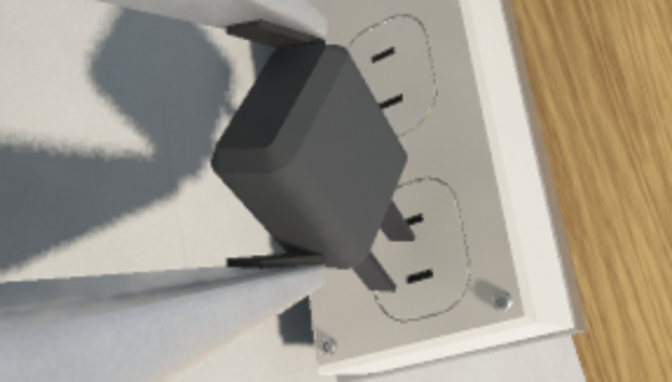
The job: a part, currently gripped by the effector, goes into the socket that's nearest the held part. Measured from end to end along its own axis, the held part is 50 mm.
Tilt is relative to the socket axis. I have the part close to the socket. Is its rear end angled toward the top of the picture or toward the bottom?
Top

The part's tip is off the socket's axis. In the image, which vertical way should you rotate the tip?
Up

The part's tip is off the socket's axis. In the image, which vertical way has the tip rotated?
Down

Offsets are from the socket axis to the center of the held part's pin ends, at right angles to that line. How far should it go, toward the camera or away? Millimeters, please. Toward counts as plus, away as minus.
+1 mm

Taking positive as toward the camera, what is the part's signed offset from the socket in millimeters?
-1 mm

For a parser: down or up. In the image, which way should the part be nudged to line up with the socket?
up

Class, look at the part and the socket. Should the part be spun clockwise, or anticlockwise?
anticlockwise

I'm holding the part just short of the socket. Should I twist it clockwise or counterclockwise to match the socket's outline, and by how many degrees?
Counterclockwise, 17 degrees.

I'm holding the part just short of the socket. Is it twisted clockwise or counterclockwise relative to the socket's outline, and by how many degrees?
Clockwise, 17 degrees.
